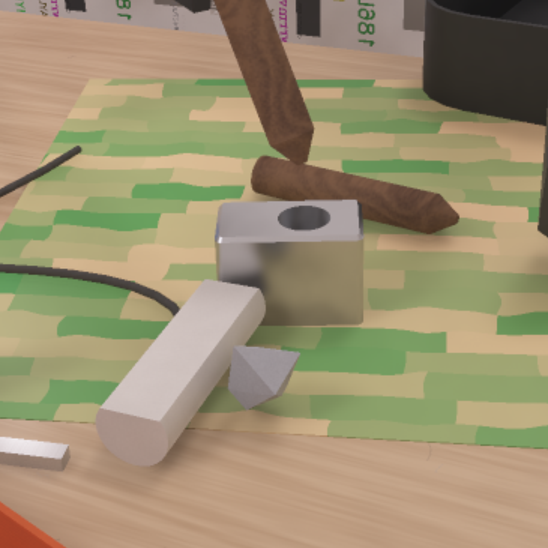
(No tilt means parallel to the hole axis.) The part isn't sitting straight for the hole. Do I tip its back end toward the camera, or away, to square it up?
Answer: Toward

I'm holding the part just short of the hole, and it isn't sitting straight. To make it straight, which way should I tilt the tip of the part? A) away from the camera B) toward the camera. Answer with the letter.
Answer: A

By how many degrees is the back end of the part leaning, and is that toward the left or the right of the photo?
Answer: 20°, toward the left.
